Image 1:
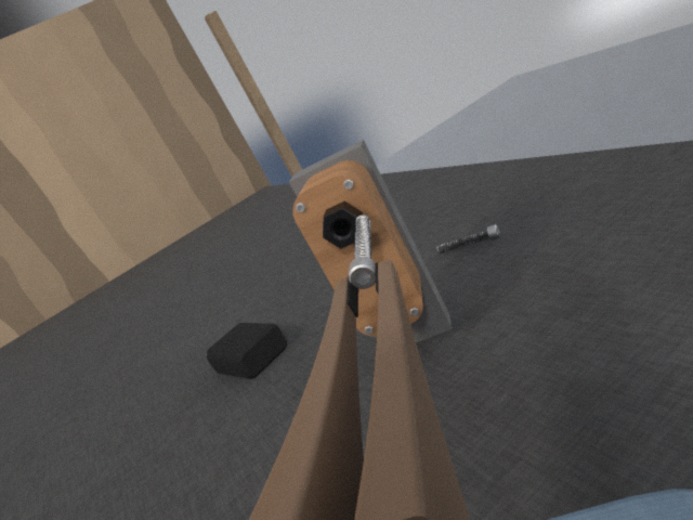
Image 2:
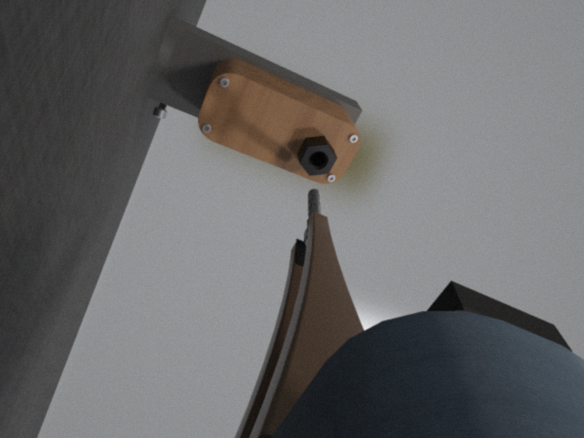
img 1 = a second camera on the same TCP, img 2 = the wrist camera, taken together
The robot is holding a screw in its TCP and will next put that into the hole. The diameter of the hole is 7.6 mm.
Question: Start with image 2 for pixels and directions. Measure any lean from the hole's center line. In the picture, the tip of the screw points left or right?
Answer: right

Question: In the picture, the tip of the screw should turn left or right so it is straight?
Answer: left

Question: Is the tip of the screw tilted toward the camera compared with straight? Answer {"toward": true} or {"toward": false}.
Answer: {"toward": false}

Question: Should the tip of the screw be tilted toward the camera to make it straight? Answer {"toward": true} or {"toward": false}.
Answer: {"toward": true}

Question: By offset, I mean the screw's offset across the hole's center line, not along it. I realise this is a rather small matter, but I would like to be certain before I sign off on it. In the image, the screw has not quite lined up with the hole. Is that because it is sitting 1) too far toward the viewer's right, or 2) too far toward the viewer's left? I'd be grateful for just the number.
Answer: 2

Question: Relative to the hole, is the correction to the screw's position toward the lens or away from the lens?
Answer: Toward the lens
